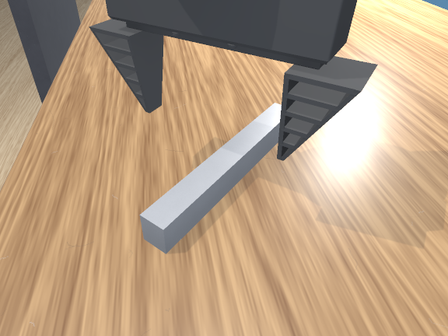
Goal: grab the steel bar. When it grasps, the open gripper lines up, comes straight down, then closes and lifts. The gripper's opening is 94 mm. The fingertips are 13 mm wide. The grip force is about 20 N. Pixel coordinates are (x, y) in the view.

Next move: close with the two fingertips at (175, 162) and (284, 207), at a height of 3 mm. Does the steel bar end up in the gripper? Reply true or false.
true
